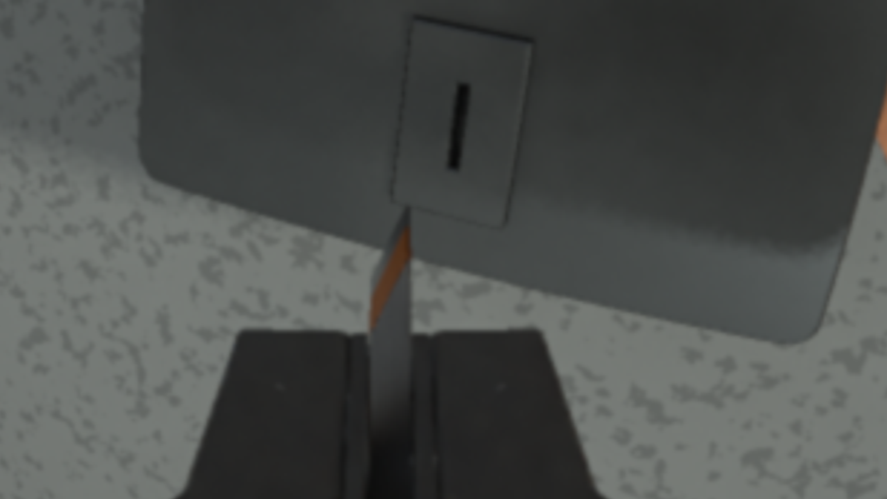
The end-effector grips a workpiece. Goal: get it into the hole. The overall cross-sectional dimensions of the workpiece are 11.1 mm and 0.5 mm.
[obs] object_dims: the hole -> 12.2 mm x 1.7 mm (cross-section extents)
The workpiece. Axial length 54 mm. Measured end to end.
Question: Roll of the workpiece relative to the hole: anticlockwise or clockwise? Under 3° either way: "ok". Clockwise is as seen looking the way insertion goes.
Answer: Clockwise
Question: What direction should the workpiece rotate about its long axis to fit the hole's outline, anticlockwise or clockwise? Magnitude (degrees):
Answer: 17° anticlockwise
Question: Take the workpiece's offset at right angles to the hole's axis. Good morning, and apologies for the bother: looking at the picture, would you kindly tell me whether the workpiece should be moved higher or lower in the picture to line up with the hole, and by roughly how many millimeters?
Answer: Higher, by 5 mm
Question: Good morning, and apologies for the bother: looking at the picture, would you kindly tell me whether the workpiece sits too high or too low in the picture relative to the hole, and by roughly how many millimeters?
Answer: Too low, by 5 mm
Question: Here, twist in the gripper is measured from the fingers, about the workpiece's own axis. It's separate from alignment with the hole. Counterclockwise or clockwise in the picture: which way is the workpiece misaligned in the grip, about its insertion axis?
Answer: clockwise
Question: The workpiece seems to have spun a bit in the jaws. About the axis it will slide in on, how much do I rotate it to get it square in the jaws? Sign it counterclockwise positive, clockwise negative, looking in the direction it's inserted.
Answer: 21°
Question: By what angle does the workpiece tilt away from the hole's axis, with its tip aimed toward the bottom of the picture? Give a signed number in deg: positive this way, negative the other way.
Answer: -9
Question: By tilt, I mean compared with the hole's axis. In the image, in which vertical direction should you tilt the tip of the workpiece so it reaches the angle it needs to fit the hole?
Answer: Down
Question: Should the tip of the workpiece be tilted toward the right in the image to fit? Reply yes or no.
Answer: yes
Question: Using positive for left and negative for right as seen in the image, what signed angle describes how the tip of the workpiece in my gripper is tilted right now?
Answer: 20°
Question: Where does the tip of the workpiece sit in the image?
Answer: (389, 243)
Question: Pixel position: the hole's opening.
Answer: (457, 128)
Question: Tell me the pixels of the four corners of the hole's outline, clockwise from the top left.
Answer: (456, 83), (469, 86), (457, 171), (445, 168)
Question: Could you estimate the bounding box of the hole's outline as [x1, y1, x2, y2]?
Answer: [445, 83, 469, 171]
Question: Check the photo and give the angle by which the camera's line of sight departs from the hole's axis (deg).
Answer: 27
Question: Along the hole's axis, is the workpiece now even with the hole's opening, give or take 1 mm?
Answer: No
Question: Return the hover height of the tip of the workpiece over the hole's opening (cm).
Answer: 2.4
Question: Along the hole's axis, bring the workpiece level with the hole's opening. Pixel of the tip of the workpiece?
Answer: (452, 165)
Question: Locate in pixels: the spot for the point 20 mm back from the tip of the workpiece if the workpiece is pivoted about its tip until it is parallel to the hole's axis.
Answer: (316, 330)
